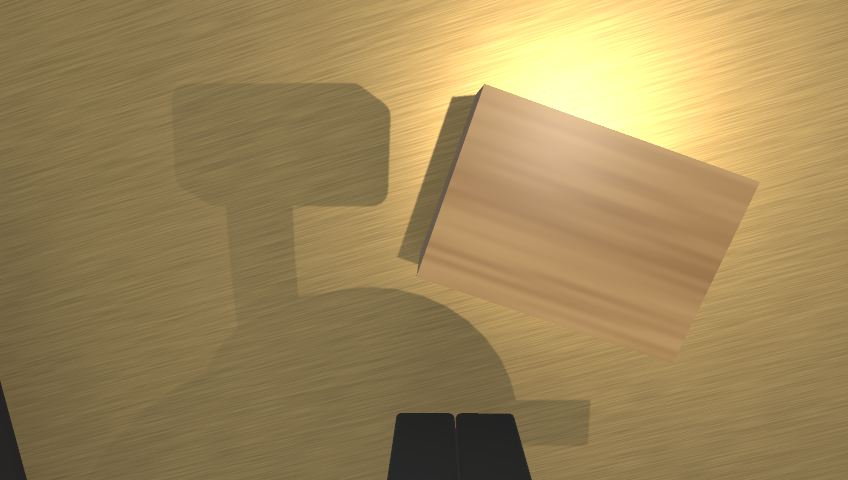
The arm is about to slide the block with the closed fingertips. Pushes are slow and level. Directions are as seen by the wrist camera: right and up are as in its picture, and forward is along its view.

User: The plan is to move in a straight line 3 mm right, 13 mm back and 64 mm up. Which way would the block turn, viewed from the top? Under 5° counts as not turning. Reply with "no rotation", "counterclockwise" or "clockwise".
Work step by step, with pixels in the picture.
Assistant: The push goes from [454, 429] to [473, 147].
In the picture, it goes mostly up.
The center of mass is at [569, 222].
The push's line passes left of the center of mass.
Pushing up, left of the center of mass, turns it clockwise.
Answer: clockwise
